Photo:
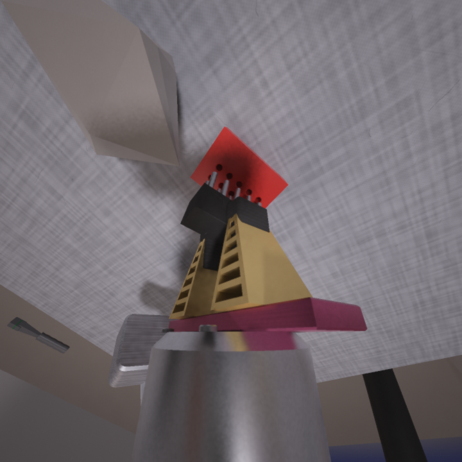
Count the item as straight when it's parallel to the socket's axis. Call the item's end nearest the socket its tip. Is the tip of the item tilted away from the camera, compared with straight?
No
